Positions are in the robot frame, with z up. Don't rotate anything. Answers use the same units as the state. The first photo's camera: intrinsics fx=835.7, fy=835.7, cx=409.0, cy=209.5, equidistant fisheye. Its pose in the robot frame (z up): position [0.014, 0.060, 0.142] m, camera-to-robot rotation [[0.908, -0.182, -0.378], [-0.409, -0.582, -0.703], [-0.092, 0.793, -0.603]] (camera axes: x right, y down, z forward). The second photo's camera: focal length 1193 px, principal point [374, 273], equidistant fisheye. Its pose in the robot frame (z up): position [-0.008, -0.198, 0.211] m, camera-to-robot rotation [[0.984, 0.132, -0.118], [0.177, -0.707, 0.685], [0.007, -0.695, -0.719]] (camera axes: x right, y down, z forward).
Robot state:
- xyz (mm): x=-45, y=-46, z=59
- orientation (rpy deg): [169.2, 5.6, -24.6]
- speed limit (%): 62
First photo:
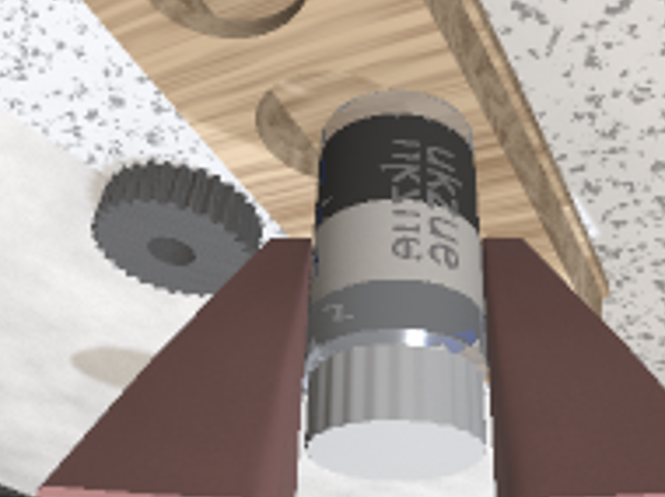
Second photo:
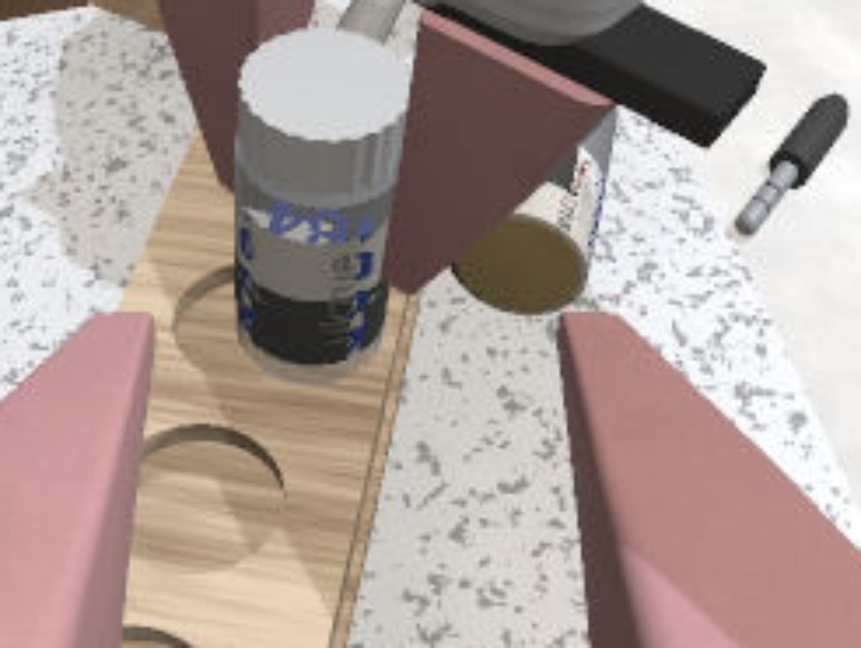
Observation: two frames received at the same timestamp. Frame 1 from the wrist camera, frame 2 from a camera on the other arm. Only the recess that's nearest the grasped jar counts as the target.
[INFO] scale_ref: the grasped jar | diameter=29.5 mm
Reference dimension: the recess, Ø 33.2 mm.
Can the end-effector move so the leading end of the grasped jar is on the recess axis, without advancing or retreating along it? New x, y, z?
x=-58, y=-43, z=59
